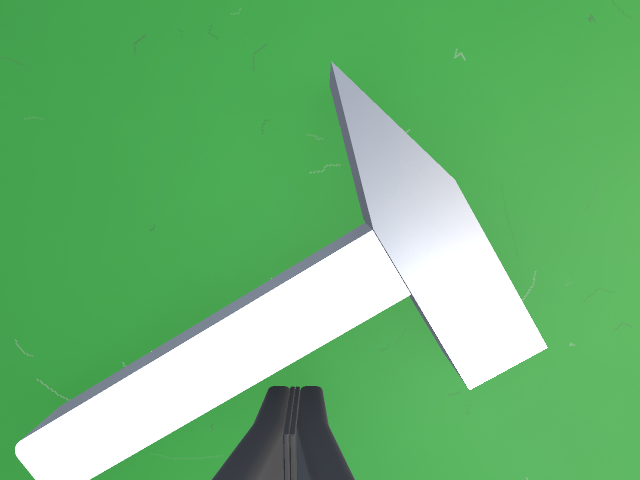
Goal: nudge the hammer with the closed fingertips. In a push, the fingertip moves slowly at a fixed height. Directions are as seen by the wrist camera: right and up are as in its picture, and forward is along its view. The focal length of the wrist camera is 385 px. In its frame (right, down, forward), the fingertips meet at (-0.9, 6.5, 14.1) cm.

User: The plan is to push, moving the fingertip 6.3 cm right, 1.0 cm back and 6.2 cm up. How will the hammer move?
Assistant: It slides, and turns counterclockwise by about 20° (seen from above).

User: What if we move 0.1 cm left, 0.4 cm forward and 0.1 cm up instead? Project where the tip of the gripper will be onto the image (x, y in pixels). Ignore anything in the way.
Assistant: (293, 408)
